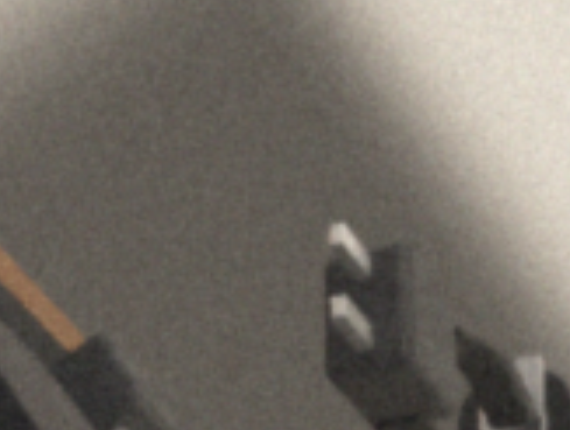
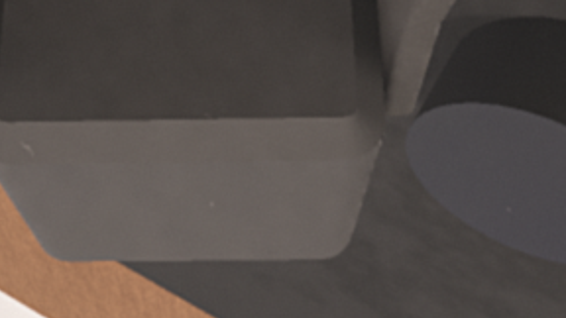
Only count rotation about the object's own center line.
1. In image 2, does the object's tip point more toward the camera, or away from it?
away

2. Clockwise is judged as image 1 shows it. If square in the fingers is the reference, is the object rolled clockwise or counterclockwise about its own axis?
counterclockwise
